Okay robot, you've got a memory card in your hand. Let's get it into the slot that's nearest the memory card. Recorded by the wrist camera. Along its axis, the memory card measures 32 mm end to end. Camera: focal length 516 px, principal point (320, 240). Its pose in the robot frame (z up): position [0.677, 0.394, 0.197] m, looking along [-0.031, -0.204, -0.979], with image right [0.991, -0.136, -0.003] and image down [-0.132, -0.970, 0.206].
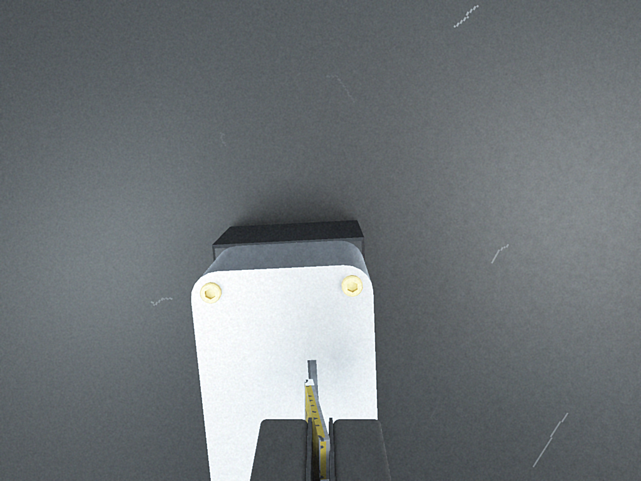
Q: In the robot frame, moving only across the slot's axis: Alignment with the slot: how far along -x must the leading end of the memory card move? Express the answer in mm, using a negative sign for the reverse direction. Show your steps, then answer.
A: Move right ≈ 1.2 mm, along [0.98, -0.17, 0.00]
Move to the far side ≈ -0.1 mm, along [-0.17, -0.98, 0.00]
x: 1.2 × 0.98 + -0.1 × -0.17 = 1.2 mm
Answer: -1.2

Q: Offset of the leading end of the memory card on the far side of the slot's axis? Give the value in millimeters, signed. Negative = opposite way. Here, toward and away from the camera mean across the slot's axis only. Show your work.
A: Leading end at (308, 424), slot at (314, 400)
Gap along the axis ≈ 11.8 mm
Pushed straight in, it lands at (309, 401)
Its miss has a component of 0.4 px to the far side
Scale that way ≈ 3.3 px/mm
Offset = 0.4 / 3.3 = 0.1 mm
Answer: 0.1

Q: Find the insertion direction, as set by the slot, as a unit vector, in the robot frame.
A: [0.00, 0.00, -1.00]

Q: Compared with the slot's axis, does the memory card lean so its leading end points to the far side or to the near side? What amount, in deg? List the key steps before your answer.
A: Leading end at (308, 424)
20 mm back along its center line: (317, 466)
If it were straight, that would be at (306, 475)
The difference has a component of 9.0 px to the near side
At about 4.09 px/mm, that's 9.0 / 4.09 = 2.2 mm
Its tail end leans asin(2.2 / 20) = 6° that way, so its leading end points to the far side
Answer: far side, 6°

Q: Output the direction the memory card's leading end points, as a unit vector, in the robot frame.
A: [-0.14, -0.09, -0.99]

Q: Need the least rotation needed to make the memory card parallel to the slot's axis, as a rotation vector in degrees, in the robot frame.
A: [5, -8, 0]

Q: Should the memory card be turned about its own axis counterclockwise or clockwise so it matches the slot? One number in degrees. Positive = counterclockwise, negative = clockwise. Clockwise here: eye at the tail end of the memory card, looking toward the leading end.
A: 3

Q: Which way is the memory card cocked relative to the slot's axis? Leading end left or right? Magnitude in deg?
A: left, 7°

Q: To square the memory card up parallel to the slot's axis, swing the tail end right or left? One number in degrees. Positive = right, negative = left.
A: -7

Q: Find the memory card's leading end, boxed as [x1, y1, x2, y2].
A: [304, 378, 313, 469]

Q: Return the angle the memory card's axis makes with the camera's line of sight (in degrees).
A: 26°

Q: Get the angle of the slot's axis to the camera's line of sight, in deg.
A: 29°

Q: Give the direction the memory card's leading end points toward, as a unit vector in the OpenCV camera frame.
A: [-0.12, -0.10, 0.99]

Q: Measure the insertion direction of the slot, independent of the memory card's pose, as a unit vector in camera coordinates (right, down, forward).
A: [0.00, -0.21, 0.98]

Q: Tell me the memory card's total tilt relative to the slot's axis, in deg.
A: 9°
